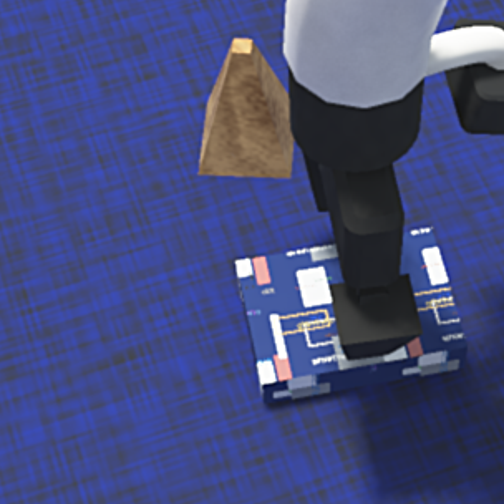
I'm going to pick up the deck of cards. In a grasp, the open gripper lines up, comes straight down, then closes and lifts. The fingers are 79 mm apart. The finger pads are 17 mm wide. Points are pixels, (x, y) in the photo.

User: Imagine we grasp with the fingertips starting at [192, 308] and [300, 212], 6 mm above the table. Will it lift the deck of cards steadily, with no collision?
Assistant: No
